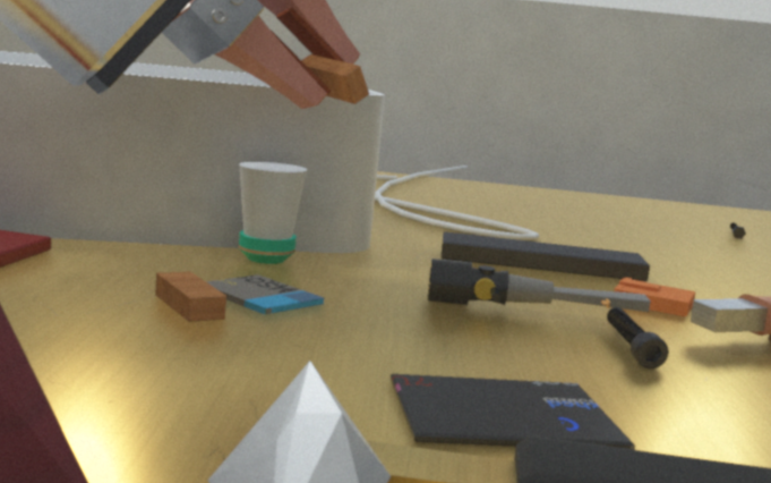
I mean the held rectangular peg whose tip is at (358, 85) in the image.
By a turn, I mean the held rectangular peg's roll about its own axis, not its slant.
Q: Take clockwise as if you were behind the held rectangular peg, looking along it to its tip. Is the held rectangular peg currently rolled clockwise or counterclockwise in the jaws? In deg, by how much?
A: 17° counterclockwise
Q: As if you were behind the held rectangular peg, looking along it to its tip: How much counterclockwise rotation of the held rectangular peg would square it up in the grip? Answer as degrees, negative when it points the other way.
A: -17
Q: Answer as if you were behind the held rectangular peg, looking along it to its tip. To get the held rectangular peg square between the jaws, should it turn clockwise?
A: yes
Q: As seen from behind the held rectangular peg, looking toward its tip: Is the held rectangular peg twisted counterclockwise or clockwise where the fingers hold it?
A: counterclockwise
